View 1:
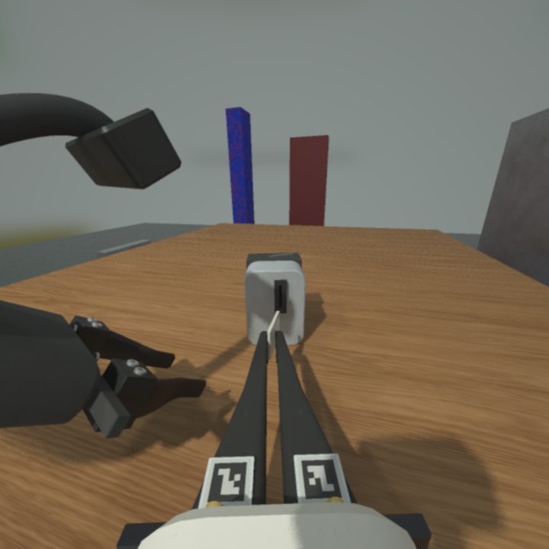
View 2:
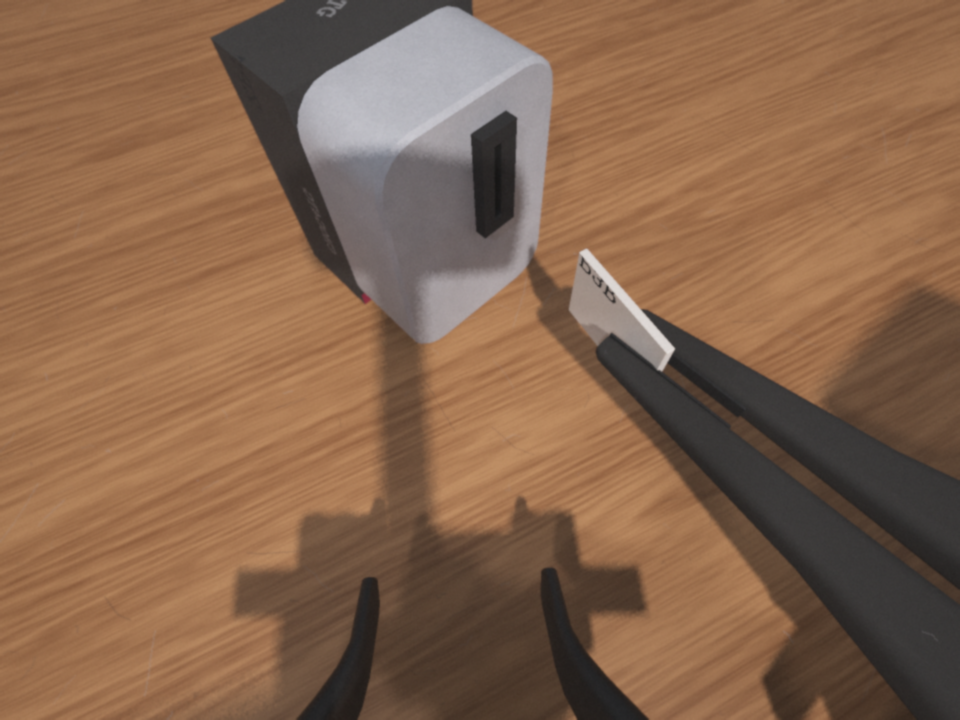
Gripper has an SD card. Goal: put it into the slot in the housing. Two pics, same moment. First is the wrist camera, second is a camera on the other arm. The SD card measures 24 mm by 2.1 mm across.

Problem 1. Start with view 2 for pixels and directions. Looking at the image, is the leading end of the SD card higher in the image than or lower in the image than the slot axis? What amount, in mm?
Lower, 8.1 mm
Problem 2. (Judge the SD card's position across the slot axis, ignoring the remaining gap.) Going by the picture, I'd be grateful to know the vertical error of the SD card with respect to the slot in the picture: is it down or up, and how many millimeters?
Down, 8.1 mm
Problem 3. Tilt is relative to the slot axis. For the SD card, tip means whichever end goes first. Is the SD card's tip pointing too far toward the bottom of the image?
No
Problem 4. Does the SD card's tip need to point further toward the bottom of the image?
Yes
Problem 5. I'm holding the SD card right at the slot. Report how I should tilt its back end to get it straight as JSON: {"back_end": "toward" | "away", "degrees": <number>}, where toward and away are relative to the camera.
{"back_end": "away", "degrees": 9}
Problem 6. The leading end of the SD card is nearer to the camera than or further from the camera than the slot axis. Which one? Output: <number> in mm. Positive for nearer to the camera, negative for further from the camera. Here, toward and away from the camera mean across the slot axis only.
-5.5
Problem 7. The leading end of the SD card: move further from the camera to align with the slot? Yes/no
No
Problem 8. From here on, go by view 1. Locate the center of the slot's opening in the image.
(280, 297)
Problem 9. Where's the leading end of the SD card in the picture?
(278, 323)
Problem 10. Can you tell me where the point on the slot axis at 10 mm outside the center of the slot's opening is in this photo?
(281, 302)
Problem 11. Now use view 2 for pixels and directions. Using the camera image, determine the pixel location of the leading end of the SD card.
(576, 281)
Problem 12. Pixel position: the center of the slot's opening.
(499, 183)
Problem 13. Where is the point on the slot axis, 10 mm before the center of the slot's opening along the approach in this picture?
(527, 203)
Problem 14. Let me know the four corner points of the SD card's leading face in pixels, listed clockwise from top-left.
(579, 251), (586, 248), (574, 306), (568, 309)
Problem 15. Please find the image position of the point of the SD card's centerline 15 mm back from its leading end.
(612, 323)
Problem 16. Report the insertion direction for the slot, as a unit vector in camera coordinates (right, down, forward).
[-0.69, -0.63, 0.36]
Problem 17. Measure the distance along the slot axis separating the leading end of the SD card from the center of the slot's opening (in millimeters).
31.5 mm
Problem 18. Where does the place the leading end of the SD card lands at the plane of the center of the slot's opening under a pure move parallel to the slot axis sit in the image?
(490, 215)
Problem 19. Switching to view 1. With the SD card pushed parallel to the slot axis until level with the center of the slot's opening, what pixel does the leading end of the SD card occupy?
(277, 306)
